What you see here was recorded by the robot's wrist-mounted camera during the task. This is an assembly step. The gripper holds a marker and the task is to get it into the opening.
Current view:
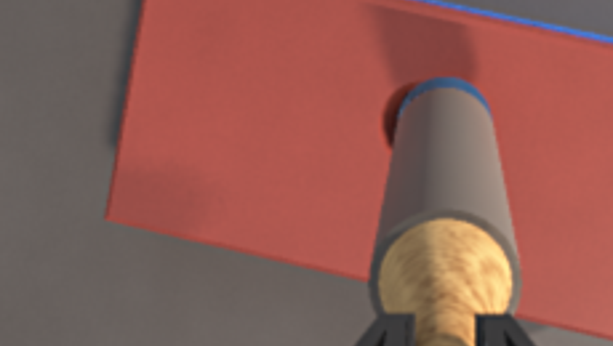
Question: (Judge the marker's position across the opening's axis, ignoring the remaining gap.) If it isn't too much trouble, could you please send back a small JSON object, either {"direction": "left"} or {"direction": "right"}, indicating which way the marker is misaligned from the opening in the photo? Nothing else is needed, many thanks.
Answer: {"direction": "right"}
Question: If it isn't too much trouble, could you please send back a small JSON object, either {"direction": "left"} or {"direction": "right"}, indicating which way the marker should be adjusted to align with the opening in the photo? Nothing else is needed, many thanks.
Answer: {"direction": "left"}
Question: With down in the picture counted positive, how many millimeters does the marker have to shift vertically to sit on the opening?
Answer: 2.5 mm
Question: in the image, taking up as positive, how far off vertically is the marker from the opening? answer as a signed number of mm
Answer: +2.5 mm
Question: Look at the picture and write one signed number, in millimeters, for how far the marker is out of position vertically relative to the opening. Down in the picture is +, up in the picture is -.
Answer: -2.5 mm
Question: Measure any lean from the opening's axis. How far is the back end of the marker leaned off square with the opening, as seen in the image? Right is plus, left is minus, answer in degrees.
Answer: 7°
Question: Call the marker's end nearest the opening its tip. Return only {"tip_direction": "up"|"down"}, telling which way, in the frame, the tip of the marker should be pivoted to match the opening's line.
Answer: {"tip_direction": "down"}
